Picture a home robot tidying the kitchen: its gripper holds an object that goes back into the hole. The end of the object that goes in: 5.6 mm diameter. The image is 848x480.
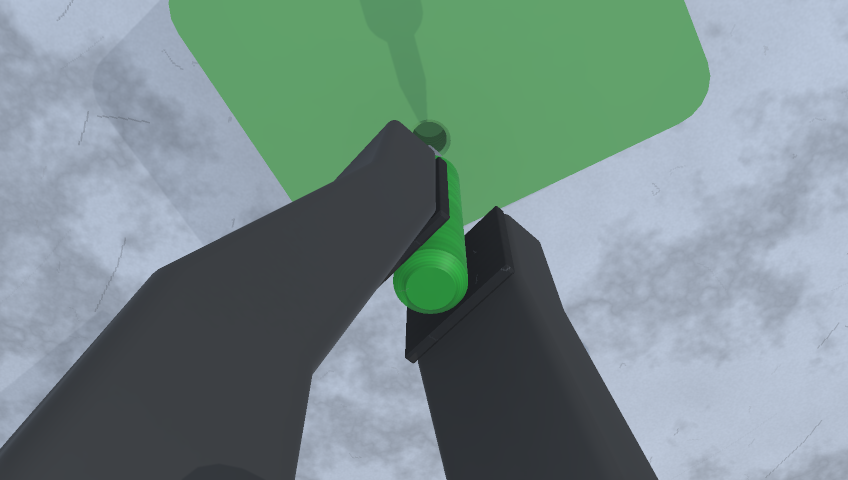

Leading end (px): (429, 146)
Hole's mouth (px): (429, 140)
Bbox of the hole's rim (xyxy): [411, 123, 446, 156]
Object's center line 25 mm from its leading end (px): (429, 195)
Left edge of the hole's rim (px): (411, 140)
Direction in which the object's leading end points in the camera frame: [0.00, -0.47, 0.88]
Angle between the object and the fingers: 0°
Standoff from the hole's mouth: 2.2 mm
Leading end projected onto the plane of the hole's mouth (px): (429, 143)

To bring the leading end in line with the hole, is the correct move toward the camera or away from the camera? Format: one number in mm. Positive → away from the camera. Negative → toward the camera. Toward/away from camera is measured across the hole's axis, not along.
-0.7
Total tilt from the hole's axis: 0°
